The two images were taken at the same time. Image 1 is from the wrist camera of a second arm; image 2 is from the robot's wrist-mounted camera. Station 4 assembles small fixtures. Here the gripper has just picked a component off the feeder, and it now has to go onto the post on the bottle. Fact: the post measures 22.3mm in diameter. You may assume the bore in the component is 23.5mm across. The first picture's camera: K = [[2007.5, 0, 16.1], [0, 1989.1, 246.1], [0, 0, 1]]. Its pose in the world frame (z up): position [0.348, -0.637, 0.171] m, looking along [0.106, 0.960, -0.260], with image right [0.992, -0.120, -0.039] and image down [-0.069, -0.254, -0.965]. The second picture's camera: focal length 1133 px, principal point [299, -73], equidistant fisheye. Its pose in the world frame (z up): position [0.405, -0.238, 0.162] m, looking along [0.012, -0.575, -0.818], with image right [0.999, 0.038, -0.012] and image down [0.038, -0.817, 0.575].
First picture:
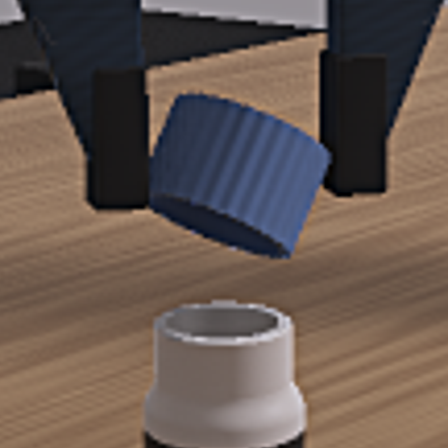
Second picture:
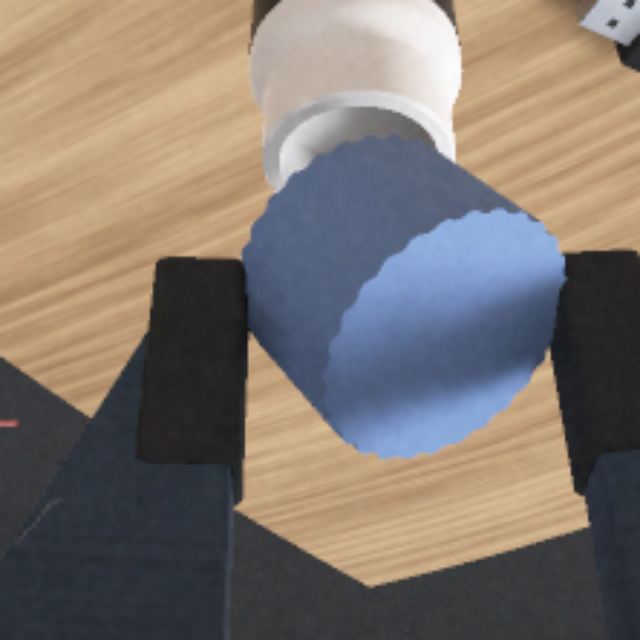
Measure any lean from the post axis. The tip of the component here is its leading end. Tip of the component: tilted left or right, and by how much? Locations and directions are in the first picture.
Left by 23°

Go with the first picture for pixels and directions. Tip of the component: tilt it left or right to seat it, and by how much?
Right by 23°

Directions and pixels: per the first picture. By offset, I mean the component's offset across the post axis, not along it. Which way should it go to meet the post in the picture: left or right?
Right

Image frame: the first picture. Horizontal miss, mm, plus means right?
-1.4 mm

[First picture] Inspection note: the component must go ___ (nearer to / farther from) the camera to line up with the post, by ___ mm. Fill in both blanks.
Nearer to, 2.6 mm

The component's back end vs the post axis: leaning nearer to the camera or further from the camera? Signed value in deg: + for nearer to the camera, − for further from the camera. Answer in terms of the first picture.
-26

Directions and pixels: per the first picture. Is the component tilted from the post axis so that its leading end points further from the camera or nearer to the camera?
nearer
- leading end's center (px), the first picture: [212, 225]
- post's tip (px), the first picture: [222, 321]
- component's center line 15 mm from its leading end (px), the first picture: [247, 141]
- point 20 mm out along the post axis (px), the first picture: [220, 202]
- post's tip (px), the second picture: [358, 163]
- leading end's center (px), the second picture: [356, 254]
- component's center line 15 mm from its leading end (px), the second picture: [438, 328]
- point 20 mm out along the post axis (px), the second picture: [363, 304]
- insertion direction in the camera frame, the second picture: [0.01, -0.57, 0.82]
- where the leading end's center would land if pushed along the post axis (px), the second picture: [353, 146]
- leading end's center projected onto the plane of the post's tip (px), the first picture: [213, 317]

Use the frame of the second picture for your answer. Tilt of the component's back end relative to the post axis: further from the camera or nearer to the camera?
nearer
